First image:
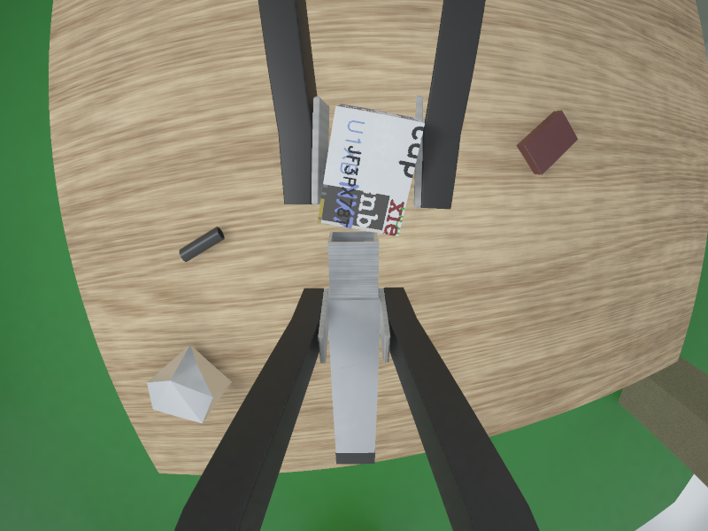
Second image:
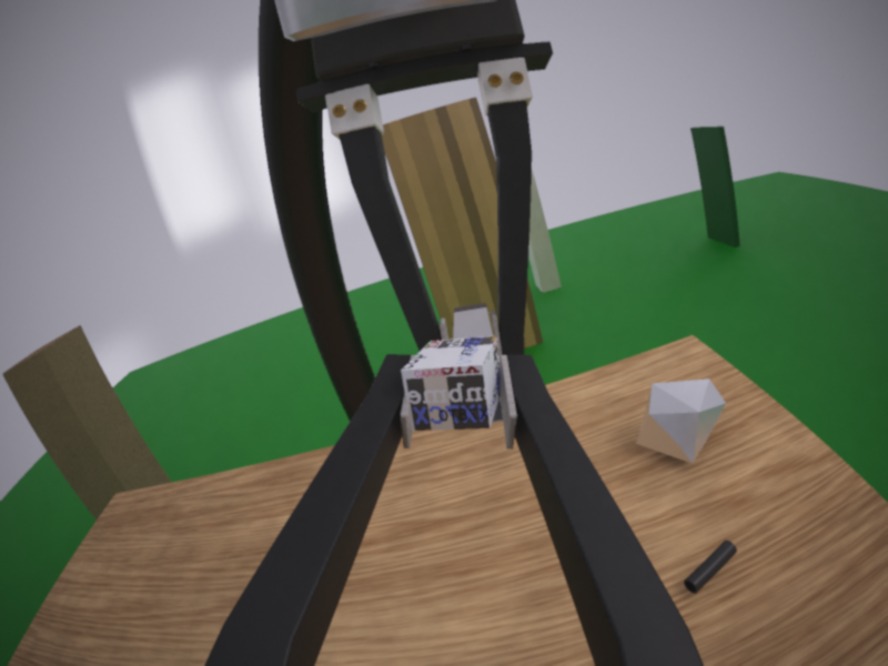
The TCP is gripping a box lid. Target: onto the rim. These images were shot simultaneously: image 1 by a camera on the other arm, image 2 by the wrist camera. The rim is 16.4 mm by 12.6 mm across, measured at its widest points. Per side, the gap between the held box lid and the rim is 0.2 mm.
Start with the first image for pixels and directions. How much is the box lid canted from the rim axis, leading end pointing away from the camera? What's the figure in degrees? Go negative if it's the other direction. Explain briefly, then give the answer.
If it were straight, the box lid would be seen about 76° from end-on
It's seen about 70° from end-on
Its back end leans 76 - 70 = 6° towards the camera, so its leading end points away from the camera
Final answer: 6
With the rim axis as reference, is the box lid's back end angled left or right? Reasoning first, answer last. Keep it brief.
Leading end at (358, 218)
20 mm back along its center line: (372, 144)
If it were straight, that would be at (358, 142)
The difference has a component of 14.4 px right
At about 3.99 px/mm, that's 14.4 / 3.99 = 3.6 mm
Its back end leans asin(3.6 / 20) = 10° that way, so its leading end points left
Final answer: Right
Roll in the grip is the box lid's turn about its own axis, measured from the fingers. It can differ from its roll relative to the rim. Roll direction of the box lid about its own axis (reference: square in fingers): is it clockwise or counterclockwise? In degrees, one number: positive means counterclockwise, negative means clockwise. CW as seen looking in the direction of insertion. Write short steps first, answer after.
Across its leading end, its midline runs from (321, 212) to (395, 225)
Square in the fingers, that would run from (322, 210) to (395, 227)
So it's rolled about 8° counterclockwise
Final answer: 8
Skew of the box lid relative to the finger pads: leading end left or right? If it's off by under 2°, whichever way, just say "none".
Left
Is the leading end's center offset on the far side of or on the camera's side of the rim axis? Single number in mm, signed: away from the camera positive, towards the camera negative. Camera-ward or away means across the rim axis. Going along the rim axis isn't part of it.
-22.4
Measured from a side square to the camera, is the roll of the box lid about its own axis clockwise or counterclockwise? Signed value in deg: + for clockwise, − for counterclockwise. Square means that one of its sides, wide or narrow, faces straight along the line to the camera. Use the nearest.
-3
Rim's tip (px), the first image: (353, 236)
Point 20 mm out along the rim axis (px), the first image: (352, 177)
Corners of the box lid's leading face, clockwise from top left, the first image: (324, 202), (393, 214), (398, 237), (317, 223)
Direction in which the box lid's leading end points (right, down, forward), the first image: [-0.17, 0.87, 0.46]
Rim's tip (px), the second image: (480, 409)
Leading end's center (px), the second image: (466, 364)
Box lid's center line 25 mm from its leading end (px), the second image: (448, 394)
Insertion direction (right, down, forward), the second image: [0.03, -0.32, 0.95]
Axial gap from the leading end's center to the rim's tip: 11.8 mm
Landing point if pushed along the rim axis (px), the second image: (466, 350)
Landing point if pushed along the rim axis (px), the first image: (358, 260)
